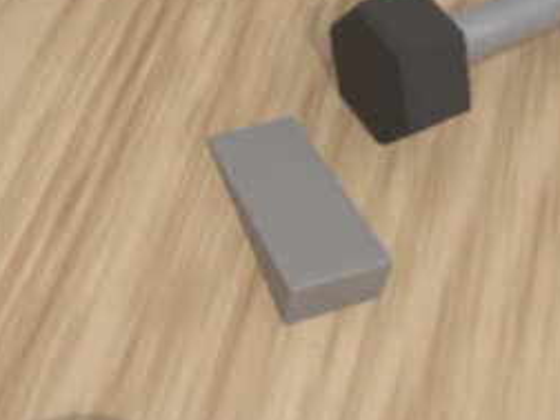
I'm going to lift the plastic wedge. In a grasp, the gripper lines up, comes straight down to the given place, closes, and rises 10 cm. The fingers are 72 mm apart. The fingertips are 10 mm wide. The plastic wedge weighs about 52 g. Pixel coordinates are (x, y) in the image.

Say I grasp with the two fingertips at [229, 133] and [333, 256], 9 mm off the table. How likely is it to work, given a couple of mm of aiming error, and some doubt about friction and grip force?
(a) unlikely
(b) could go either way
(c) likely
a
